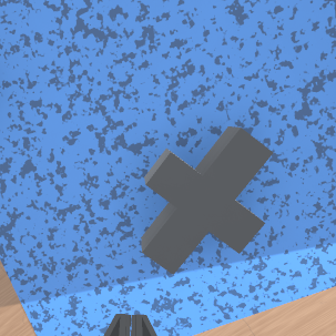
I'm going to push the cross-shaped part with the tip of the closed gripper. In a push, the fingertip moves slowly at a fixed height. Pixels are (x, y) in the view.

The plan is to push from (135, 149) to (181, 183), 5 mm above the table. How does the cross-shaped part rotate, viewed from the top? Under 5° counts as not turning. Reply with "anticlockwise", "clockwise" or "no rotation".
no rotation
